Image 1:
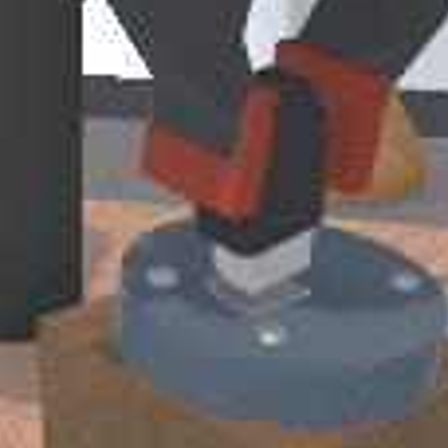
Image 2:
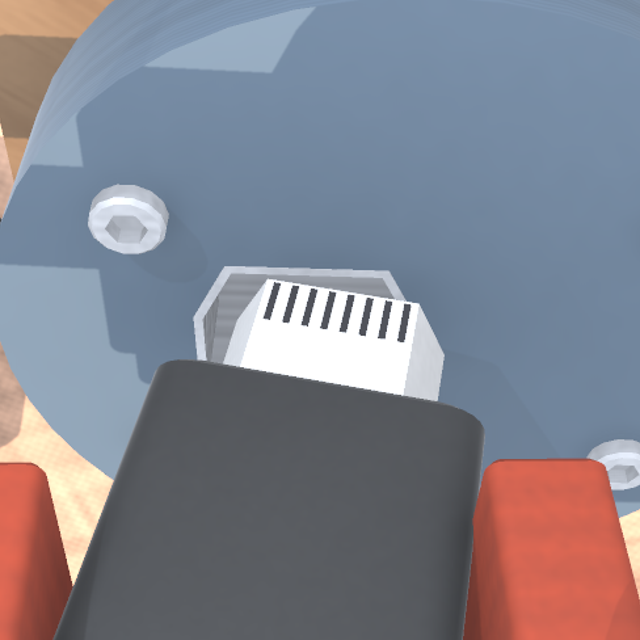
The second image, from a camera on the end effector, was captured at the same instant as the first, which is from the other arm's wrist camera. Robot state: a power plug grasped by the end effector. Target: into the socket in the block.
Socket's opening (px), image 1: (254, 289)
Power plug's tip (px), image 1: (258, 267)
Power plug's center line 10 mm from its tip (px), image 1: (259, 221)
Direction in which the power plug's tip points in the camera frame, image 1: [0.02, 0.87, 0.49]
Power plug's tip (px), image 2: (339, 345)
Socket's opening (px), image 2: (306, 333)
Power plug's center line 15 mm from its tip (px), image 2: (298, 518)
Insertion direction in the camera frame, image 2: [0.04, -0.70, 0.71]
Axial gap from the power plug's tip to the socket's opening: 3 mm
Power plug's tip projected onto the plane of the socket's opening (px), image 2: (340, 316)
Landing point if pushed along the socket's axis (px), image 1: (256, 281)

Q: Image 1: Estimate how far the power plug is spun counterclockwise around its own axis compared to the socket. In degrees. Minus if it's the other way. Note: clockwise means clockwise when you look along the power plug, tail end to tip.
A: -1

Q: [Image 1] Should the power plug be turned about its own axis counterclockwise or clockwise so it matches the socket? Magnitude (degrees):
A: Counterclockwise, 1°

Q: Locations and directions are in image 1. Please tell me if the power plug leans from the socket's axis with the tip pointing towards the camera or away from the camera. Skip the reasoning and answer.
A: Away

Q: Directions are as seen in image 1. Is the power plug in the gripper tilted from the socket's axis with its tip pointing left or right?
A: Right

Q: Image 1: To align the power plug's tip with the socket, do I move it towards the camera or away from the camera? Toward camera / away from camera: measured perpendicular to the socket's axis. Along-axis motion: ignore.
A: Towards

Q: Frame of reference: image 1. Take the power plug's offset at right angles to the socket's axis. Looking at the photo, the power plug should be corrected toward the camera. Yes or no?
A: Yes
